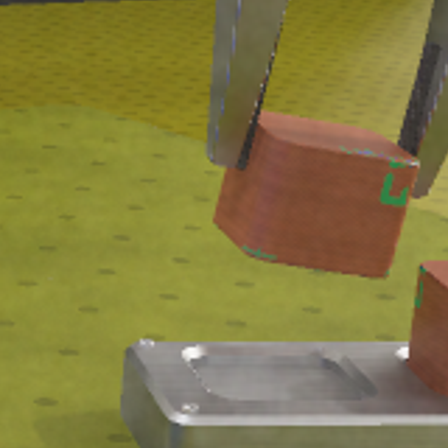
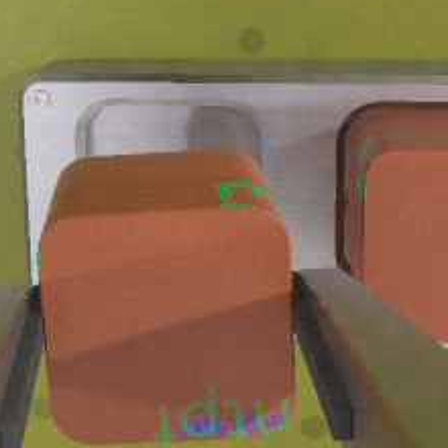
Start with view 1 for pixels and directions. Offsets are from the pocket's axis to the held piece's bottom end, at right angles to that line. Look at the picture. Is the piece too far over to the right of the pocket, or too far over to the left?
right
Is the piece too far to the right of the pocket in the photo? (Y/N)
Y
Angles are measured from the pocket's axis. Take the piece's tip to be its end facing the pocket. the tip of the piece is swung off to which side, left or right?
left
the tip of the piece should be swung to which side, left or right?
right
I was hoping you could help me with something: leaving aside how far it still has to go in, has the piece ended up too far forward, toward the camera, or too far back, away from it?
back
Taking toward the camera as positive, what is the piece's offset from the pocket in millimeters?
-1.2 mm
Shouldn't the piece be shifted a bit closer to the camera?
Yes
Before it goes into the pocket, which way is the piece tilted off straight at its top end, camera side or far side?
Far side
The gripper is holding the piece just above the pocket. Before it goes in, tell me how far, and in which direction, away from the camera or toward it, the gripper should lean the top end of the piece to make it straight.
2 degrees, toward the camera
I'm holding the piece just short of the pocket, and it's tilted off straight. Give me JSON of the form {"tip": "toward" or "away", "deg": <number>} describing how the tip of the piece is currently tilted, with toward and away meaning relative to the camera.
{"tip": "toward", "deg": 2}
